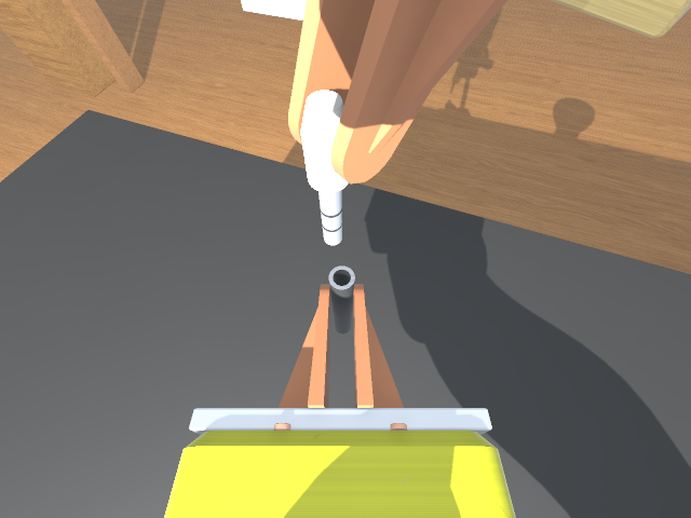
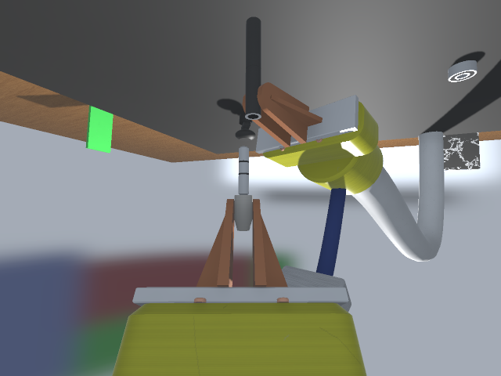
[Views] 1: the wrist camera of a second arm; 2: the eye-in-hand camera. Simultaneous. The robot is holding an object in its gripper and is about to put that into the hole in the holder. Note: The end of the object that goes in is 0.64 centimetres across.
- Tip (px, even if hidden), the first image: x=333, y=239
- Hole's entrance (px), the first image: x=341, y=277
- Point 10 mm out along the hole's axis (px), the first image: x=341, y=265
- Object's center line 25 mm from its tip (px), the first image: x=329, y=189
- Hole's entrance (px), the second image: x=253, y=116
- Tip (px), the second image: x=243, y=147
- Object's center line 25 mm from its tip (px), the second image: x=243, y=187
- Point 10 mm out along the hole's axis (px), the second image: x=253, y=131
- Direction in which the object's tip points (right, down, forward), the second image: [0.01, -1.00, 0.09]
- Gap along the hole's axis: 20 mm
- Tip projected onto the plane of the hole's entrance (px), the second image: x=244, y=115
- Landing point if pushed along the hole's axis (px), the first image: x=334, y=266
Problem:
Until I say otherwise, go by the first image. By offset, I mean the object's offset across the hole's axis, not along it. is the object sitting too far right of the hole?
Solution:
no
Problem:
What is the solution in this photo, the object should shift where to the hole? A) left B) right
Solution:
B
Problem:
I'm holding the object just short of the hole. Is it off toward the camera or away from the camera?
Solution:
It's off away from the camera.
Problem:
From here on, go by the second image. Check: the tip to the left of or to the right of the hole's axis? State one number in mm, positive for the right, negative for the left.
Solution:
-6
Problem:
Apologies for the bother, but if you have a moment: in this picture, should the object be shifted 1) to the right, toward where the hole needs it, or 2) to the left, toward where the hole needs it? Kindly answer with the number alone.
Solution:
1
